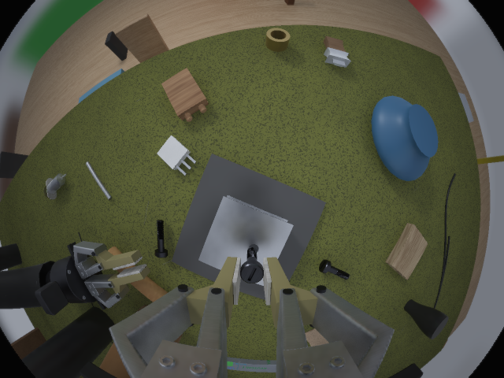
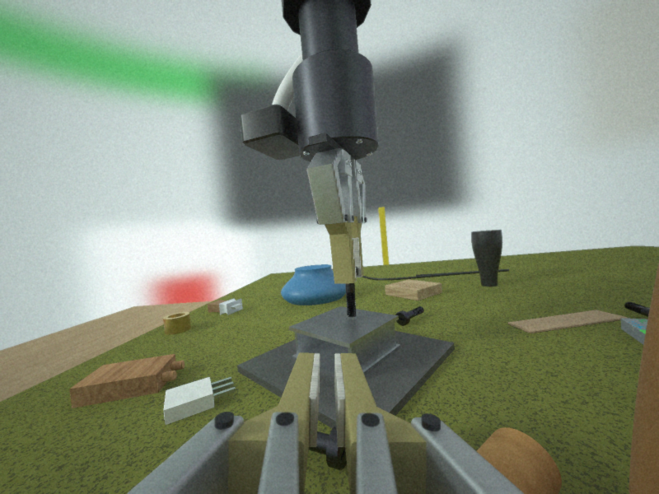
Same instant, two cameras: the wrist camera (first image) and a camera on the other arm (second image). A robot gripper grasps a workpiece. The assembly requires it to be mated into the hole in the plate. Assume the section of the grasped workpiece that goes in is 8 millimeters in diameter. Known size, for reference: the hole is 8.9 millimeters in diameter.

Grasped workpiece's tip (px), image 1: [251, 251]
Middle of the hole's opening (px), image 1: [253, 249]
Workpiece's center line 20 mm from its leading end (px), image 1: [251, 261]
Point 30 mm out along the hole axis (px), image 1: [254, 262]
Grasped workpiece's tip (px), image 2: [351, 315]
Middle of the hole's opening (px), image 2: [351, 318]
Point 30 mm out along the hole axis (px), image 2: [348, 282]
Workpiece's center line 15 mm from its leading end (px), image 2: [350, 298]
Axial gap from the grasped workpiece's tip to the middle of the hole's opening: 2 mm
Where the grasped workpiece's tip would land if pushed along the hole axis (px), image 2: [351, 318]
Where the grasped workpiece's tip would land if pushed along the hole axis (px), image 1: [251, 250]
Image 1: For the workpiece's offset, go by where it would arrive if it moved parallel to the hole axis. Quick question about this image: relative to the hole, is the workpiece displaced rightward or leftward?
It's displaced leftward.
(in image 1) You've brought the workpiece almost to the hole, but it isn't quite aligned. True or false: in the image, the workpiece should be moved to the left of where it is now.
False
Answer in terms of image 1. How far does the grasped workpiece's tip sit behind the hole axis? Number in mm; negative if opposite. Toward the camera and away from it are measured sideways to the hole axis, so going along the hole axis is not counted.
1
